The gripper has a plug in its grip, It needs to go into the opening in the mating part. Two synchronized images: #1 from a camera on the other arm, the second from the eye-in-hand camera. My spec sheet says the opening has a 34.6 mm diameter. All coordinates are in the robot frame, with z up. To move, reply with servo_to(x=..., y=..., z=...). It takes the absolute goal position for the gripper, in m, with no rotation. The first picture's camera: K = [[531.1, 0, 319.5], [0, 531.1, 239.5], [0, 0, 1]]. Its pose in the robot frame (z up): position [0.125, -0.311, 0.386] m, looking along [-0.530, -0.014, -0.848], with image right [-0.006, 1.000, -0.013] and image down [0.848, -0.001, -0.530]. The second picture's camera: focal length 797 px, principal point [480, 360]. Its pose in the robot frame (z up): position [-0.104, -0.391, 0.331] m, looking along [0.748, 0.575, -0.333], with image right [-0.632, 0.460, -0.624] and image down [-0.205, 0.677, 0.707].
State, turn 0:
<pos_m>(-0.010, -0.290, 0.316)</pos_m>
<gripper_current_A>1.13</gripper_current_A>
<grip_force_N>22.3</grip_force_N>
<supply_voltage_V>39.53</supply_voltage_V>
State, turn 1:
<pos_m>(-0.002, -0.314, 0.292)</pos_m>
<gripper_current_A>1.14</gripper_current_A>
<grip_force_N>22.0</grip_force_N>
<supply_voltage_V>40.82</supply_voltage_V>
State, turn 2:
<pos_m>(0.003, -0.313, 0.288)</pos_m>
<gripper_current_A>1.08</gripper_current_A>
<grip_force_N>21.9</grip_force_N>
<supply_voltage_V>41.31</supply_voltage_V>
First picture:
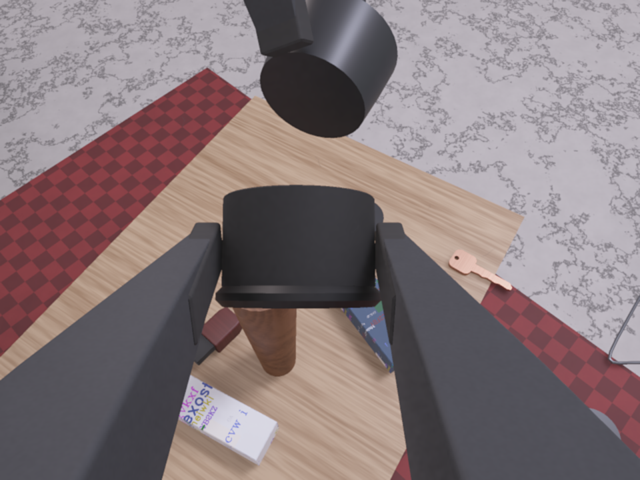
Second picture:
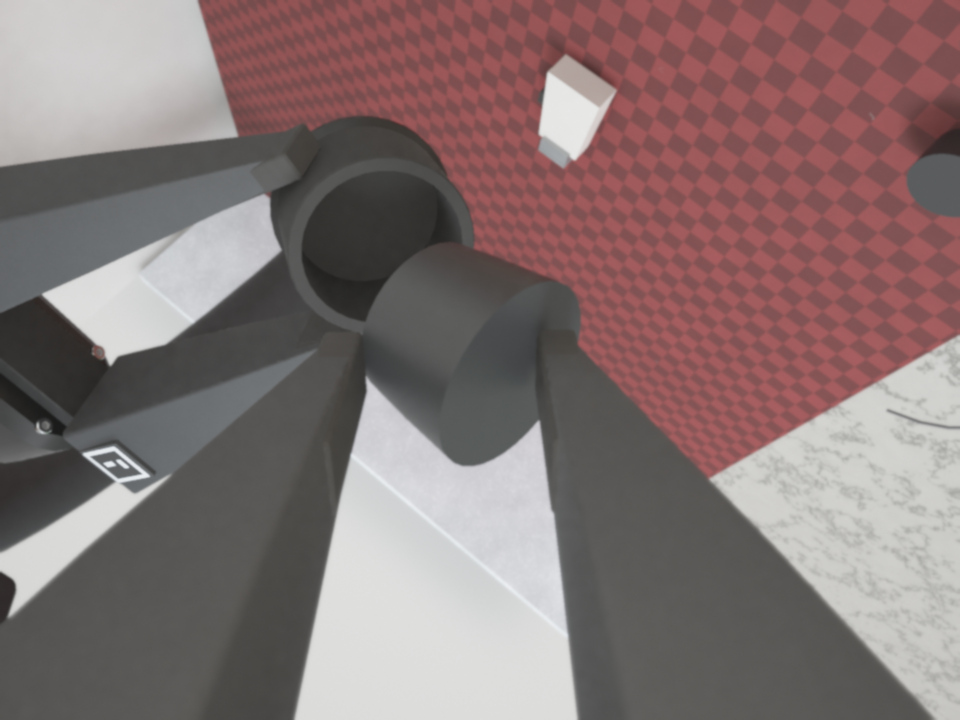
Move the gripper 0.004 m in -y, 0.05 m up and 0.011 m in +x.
servo_to(x=0.014, y=-0.317, z=0.338)
